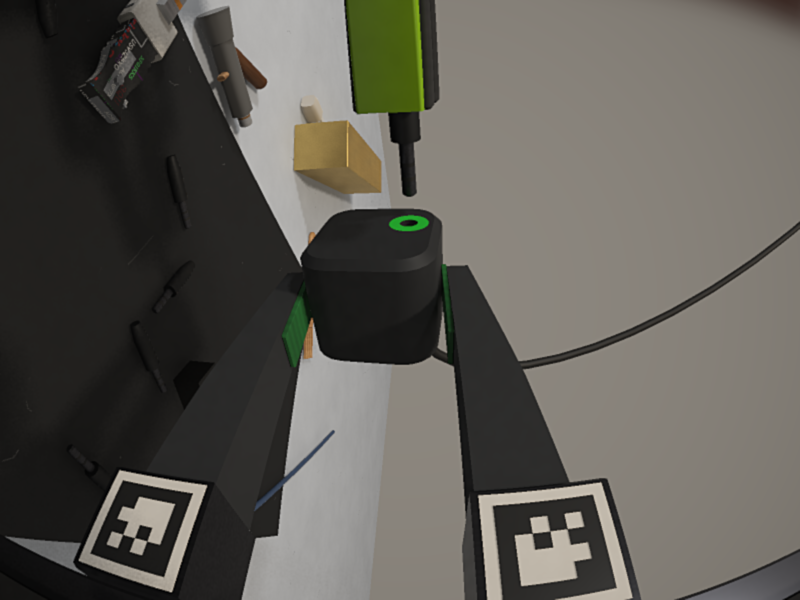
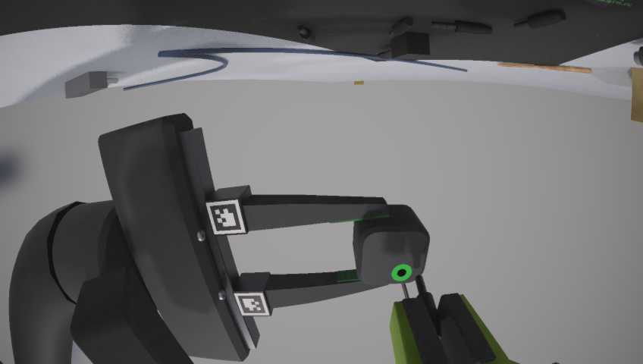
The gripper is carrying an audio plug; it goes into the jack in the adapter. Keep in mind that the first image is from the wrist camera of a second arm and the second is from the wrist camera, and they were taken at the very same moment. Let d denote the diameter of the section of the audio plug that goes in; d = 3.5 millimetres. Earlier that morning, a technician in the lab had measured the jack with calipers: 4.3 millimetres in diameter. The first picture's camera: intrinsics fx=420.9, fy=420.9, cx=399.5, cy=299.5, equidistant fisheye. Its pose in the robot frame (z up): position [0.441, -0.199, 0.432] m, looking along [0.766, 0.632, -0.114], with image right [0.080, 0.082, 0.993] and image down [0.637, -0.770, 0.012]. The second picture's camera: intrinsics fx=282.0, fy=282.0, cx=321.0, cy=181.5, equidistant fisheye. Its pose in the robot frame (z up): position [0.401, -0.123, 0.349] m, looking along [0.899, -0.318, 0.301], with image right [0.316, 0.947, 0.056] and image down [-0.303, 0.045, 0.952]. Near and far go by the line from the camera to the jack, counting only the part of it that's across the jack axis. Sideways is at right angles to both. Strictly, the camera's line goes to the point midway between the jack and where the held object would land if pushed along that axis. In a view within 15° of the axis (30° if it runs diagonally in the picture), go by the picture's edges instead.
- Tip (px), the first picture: (409,194)
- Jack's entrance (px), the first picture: (408,223)
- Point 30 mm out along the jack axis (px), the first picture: (400,91)
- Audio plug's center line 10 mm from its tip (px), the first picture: (406,155)
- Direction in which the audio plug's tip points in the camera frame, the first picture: [0.07, 0.77, 0.63]
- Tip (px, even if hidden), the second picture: (418,277)
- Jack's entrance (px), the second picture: (401,272)
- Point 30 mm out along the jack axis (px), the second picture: (419,320)
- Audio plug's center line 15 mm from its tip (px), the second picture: (424,300)
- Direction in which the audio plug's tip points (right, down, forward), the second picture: [0.13, -0.30, 0.95]
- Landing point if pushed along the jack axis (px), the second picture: (415,271)
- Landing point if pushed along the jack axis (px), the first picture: (410,212)
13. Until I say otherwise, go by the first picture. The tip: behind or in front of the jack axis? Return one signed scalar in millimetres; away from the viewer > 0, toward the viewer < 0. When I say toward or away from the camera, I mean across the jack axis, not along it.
6
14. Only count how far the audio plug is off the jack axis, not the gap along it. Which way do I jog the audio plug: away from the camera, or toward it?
toward
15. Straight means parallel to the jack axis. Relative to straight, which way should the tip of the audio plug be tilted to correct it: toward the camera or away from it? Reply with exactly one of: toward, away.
toward
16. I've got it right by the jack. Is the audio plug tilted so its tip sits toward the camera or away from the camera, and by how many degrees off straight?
Tip away from the camera, 6°
